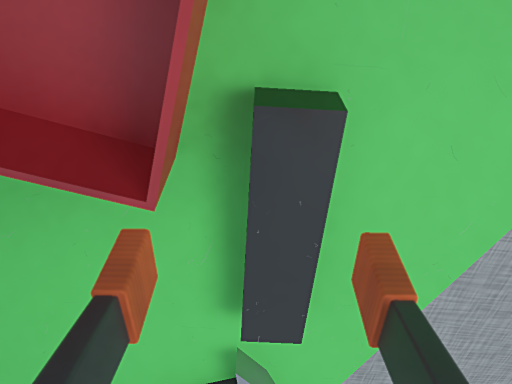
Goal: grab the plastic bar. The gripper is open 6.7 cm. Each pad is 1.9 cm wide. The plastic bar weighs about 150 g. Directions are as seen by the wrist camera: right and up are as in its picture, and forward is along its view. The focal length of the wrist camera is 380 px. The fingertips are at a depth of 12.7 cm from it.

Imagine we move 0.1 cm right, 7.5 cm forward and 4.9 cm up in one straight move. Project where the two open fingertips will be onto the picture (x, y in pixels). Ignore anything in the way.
(193, 138) and (319, 140)

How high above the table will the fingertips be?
-0.3 cm

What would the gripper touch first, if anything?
The tray

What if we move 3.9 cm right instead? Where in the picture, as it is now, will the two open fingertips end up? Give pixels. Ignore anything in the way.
(270, 254) and (471, 257)

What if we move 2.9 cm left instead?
(68, 254) and (269, 257)

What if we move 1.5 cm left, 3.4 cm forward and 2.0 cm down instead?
(139, 287) and (297, 290)

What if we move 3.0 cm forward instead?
(174, 242) and (336, 244)
